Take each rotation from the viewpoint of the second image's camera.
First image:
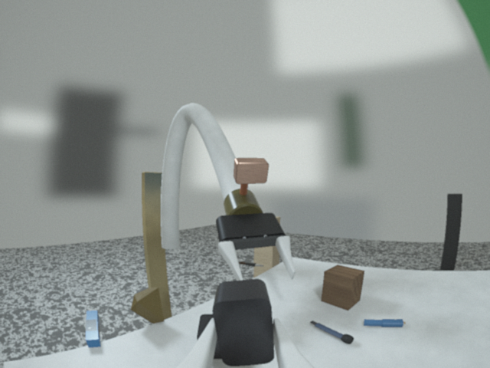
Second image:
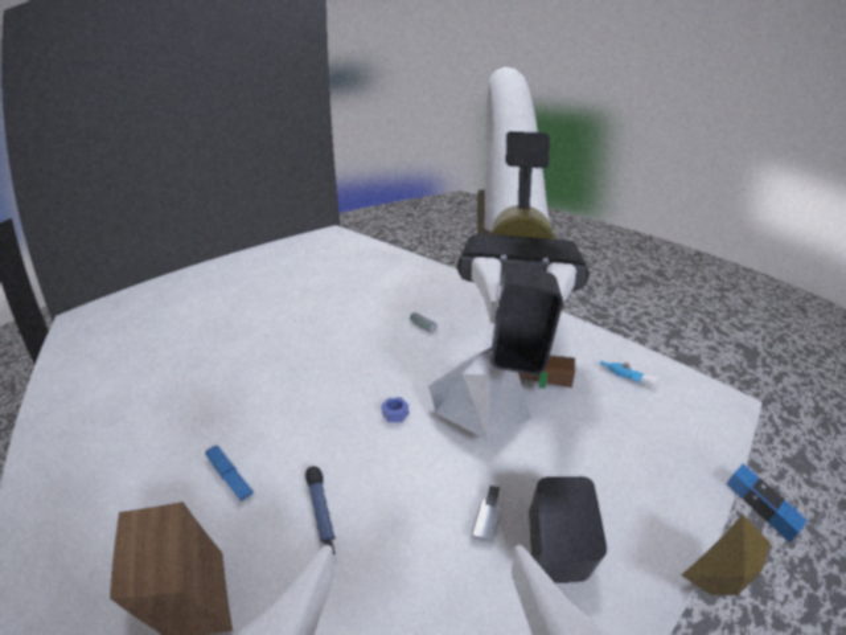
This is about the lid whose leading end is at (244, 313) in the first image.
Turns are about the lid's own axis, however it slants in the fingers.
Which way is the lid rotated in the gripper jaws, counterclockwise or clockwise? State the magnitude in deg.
5° clockwise
